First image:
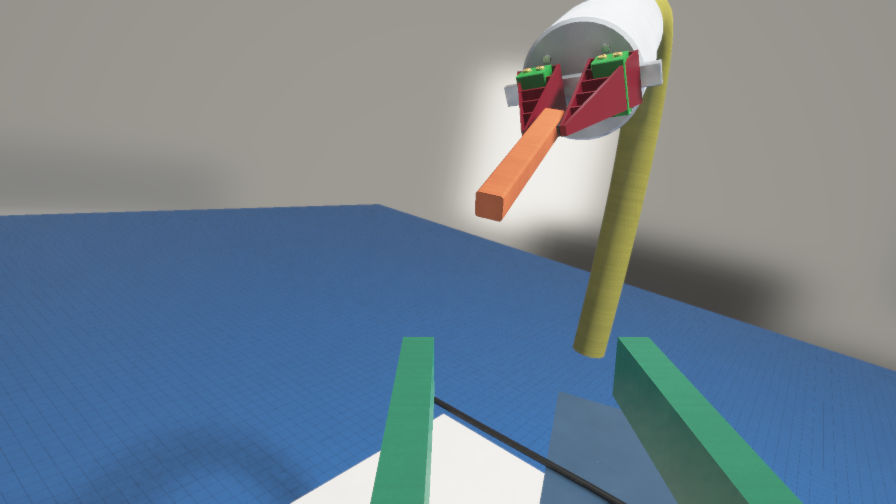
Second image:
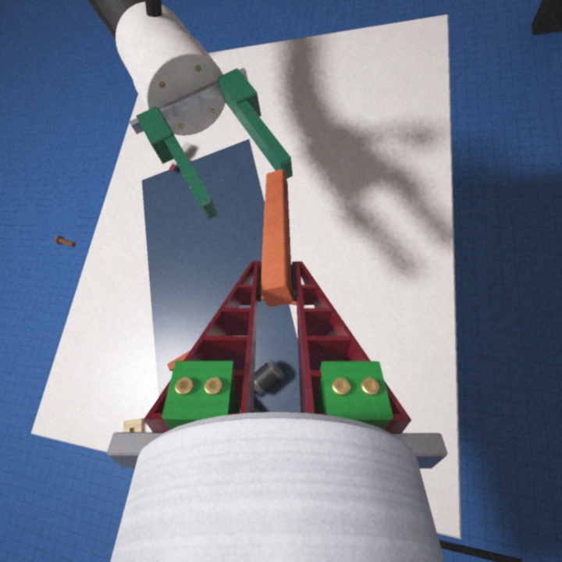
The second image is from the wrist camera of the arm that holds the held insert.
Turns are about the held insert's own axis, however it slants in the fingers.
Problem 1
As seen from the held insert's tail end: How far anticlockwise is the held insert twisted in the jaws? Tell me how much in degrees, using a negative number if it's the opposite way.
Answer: 17

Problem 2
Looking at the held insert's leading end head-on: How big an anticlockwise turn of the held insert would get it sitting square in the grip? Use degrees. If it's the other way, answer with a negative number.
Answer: 17
